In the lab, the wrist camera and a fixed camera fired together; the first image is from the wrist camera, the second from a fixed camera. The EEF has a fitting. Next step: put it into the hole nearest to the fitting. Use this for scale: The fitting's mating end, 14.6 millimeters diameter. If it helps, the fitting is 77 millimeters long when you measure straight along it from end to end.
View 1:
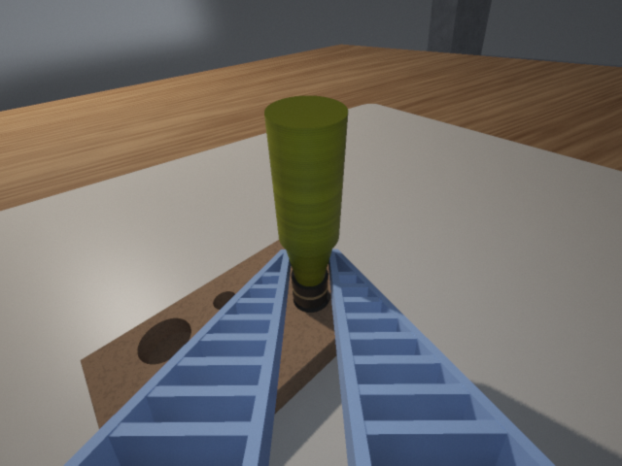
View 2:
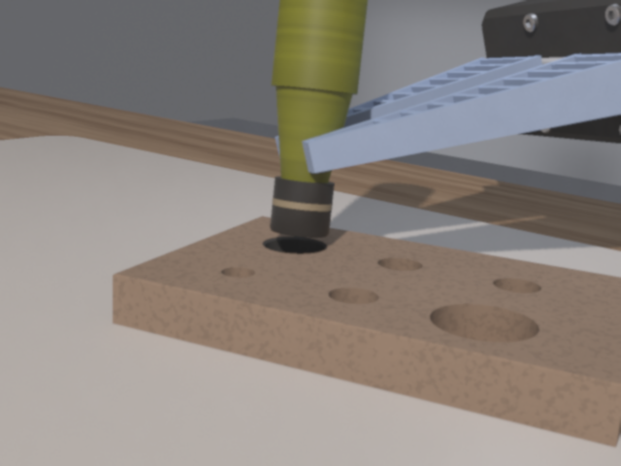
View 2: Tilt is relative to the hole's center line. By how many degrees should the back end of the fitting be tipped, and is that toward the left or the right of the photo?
3.0°, toward the left.
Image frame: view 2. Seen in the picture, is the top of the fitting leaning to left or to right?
right
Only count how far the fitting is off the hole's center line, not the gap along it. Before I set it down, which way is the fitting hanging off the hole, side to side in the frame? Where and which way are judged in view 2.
Right
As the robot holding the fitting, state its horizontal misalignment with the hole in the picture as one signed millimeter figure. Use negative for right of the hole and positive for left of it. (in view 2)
-0.9 mm
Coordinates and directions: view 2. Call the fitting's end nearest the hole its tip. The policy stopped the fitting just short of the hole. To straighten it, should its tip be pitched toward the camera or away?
Its tip should be pitched away from the camera.
